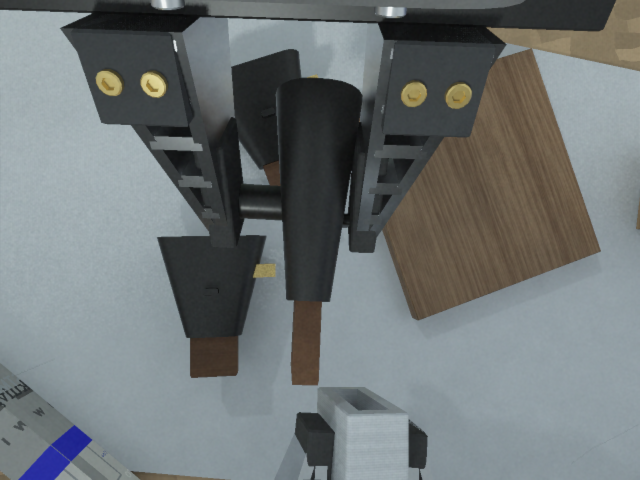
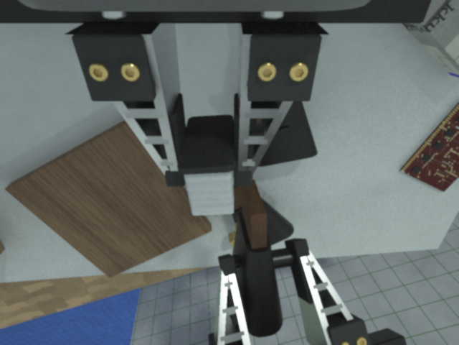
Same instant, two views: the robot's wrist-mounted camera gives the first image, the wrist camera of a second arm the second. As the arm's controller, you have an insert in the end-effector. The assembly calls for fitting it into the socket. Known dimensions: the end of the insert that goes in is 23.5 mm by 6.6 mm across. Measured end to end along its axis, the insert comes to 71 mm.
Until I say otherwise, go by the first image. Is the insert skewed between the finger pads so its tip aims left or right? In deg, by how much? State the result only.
0°

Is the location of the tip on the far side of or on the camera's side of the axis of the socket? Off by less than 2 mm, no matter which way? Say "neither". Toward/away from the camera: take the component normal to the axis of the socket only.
camera's side

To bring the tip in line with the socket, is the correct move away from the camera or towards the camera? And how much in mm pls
away, 5 mm
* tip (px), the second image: (252, 196)
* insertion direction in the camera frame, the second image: [-0.06, -0.78, -0.63]

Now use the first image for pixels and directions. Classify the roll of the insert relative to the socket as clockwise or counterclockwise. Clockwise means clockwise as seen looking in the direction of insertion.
clockwise
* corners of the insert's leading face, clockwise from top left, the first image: (291, 368), (311, 369), (317, 385), (292, 384)

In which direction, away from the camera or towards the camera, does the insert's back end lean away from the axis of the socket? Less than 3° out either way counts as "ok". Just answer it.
ok
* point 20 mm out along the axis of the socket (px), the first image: (359, 325)
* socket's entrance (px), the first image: (357, 398)
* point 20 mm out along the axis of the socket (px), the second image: (218, 218)

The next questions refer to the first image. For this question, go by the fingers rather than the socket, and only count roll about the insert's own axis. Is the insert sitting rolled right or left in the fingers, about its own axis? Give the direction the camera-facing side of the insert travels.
right
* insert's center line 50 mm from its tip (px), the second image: (254, 265)
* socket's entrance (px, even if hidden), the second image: (214, 186)
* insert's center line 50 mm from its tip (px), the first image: (311, 197)
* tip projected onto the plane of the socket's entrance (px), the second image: (252, 185)

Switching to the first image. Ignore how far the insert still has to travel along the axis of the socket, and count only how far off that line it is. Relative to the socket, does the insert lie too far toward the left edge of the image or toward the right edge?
It lies too far toward the left edge.

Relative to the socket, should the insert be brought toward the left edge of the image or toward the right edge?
It should be brought toward the right edge.
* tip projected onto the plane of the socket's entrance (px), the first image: (302, 399)
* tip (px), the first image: (303, 376)
